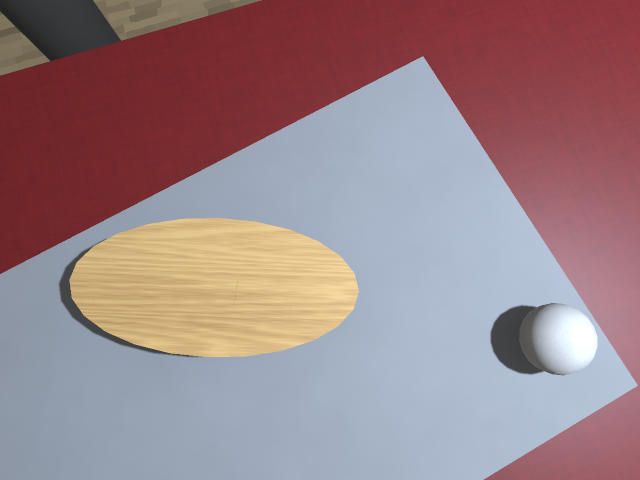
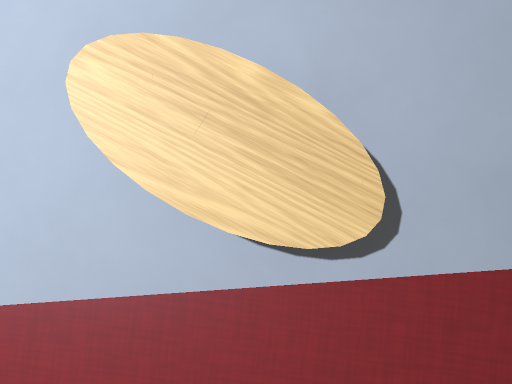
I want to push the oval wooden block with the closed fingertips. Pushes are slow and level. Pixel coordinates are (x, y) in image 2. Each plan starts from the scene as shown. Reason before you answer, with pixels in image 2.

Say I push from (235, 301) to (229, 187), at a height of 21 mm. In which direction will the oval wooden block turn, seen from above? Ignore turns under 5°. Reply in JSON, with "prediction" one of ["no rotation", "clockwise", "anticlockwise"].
Center of mass: (226, 143)
Looking along the push, its line passes 1 mm right of the center of mass.
That leaves almost no lever to turn it.
Answer: {"prediction": "no rotation"}

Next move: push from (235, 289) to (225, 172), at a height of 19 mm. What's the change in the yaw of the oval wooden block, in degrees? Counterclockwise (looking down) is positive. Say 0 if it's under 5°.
Center of mass: (226, 143)
Looking along the push, its line passes 1 mm left of the center of mass.
That leaves almost no lever to turn it.
Answer: 0
